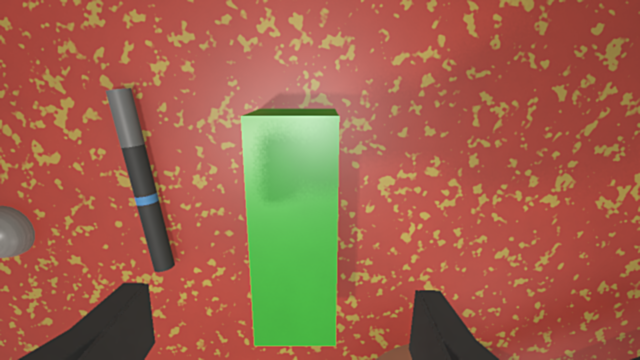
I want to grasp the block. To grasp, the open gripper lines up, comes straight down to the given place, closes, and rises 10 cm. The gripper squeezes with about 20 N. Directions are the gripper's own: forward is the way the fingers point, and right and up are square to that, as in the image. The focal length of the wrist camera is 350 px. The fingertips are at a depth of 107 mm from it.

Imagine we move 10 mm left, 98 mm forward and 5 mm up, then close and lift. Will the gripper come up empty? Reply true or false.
true

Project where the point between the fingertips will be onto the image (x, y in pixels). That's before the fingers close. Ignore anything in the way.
[282, 198]

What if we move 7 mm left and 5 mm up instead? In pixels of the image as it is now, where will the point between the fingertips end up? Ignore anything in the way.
[258, 301]

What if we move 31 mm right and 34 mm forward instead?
[369, 263]

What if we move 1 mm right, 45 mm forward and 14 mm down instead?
[295, 278]

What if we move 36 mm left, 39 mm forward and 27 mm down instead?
[207, 311]

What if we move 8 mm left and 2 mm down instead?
[254, 322]

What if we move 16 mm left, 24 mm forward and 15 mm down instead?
[248, 308]

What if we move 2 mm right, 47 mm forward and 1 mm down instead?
[298, 248]
